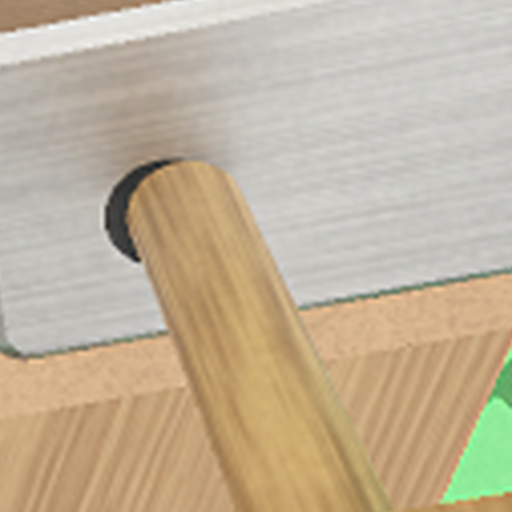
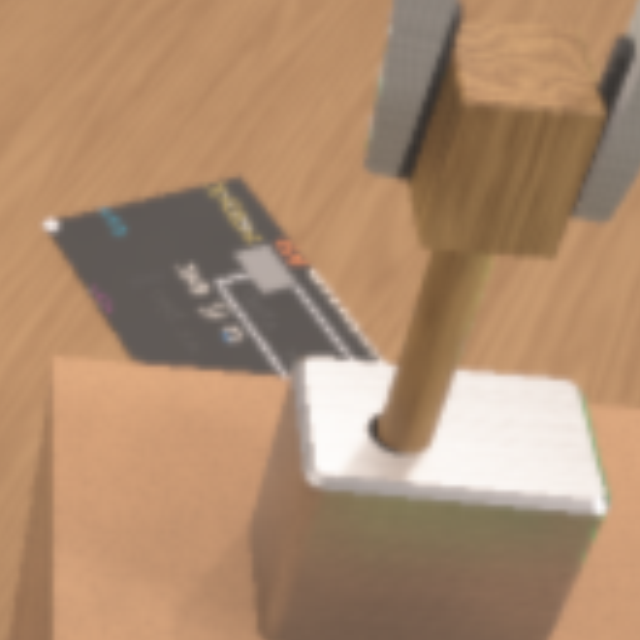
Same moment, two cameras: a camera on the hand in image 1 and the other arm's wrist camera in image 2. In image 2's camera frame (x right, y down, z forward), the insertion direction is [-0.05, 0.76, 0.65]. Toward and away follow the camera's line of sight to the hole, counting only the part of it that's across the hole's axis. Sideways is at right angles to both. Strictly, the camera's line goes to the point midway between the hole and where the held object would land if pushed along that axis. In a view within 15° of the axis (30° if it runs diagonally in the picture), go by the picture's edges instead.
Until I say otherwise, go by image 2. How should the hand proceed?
Move the held part 1 mm to the left. Then push it straight in.
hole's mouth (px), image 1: (166, 213)
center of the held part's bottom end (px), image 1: (186, 213)
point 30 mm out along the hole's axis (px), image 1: (287, 494)
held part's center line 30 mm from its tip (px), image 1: (306, 494)
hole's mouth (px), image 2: (395, 432)
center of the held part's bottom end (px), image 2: (405, 433)
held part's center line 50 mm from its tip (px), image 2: (490, 165)
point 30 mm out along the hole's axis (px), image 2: (446, 280)
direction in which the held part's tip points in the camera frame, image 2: [-0.04, 0.76, 0.65]
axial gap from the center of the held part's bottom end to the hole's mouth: 0 mm
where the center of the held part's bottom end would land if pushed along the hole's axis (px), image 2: (405, 433)
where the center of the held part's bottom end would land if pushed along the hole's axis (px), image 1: (185, 211)
